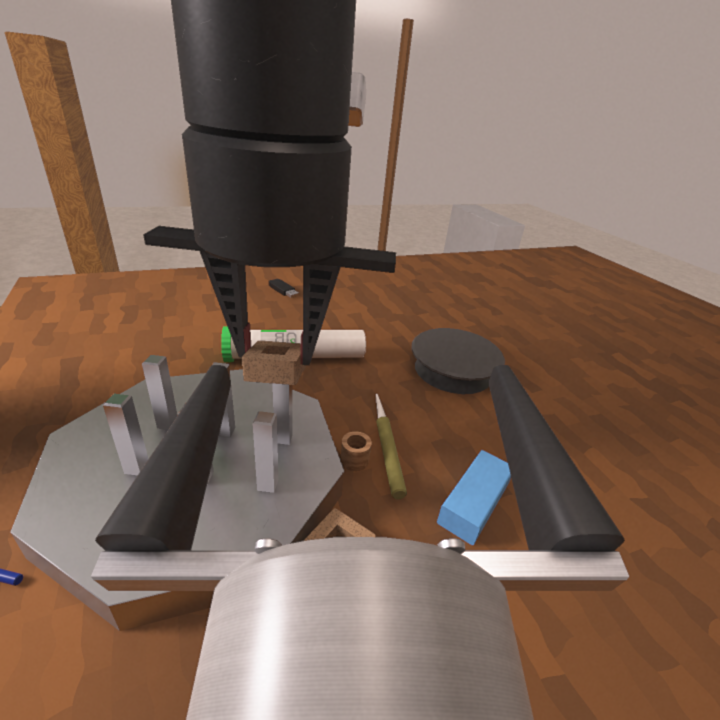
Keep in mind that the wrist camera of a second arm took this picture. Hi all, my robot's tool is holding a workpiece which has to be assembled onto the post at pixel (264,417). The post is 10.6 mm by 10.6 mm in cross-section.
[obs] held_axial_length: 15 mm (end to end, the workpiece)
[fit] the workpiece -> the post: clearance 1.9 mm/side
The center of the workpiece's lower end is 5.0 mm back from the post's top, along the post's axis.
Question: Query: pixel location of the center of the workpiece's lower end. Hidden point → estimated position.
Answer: (276, 373)
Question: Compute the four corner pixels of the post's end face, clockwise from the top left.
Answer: (259, 411), (274, 413), (270, 423), (254, 421)
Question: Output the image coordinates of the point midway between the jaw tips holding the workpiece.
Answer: (275, 357)
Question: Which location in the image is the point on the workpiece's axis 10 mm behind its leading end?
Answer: (275, 357)
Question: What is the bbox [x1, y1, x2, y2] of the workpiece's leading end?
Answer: [242, 362, 306, 385]
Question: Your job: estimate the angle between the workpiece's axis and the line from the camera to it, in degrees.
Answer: 67
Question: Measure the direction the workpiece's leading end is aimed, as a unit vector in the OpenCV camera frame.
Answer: [-0.05, 0.93, 0.36]
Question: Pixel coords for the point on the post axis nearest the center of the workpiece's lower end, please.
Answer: (264, 410)
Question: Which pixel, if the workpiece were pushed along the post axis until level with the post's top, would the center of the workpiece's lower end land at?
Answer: (276, 379)
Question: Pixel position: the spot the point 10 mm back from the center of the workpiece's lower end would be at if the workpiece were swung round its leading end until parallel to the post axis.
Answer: (275, 359)
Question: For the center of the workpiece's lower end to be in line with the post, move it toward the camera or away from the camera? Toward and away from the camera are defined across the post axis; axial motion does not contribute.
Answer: toward
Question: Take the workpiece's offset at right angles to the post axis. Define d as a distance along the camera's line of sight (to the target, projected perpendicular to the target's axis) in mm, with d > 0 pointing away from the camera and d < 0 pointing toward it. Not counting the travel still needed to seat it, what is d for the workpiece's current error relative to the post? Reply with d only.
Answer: 35
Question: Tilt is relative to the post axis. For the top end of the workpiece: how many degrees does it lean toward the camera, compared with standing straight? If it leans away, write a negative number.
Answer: -12°
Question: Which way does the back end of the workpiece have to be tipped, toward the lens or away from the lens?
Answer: Toward the lens
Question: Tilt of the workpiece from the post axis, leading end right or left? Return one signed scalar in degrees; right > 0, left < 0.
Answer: -1
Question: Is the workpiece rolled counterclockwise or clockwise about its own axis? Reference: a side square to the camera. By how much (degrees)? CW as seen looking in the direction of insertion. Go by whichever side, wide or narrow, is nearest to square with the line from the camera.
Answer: 15° clockwise
